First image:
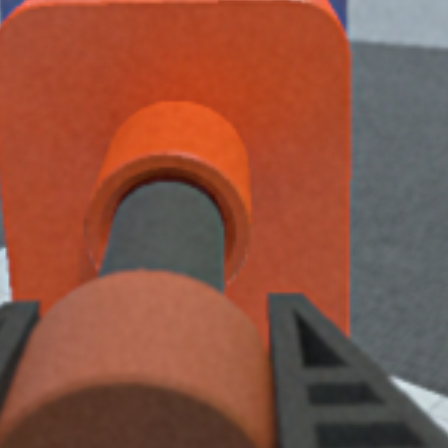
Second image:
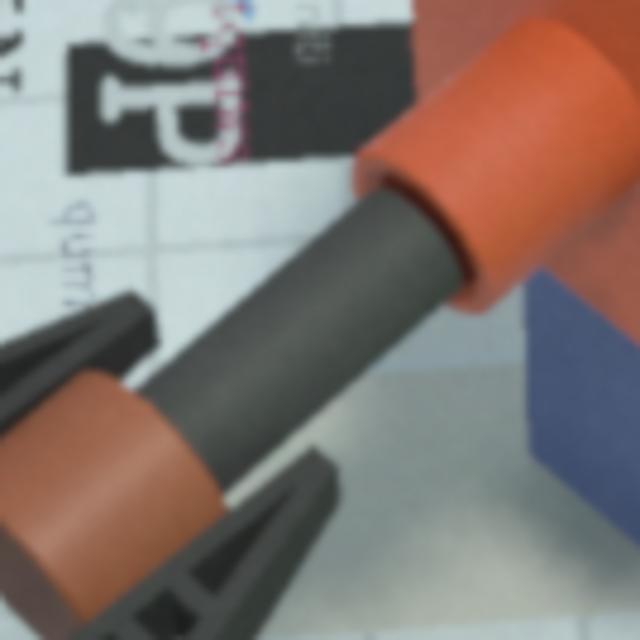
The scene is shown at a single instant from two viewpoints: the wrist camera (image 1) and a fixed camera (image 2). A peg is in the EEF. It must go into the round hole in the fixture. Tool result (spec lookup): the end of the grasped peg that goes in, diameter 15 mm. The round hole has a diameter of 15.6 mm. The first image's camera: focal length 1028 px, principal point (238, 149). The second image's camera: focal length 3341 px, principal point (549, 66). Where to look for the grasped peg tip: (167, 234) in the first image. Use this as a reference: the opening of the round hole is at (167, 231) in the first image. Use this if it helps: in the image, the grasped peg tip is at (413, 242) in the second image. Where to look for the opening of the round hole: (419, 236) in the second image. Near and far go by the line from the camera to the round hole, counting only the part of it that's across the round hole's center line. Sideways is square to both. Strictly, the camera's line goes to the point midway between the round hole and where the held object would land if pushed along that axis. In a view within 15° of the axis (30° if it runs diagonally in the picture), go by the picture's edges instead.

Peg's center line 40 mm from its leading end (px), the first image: (146, 393)
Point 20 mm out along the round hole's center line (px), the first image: (158, 296)
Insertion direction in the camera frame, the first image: [-0.01, -0.30, 0.95]
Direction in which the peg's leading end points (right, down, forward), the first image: [-0.01, -0.31, 0.95]
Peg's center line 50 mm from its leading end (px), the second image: (74, 532)
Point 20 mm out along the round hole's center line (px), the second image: (288, 347)
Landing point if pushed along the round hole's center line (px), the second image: (419, 236)
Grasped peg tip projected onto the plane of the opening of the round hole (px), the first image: (168, 231)
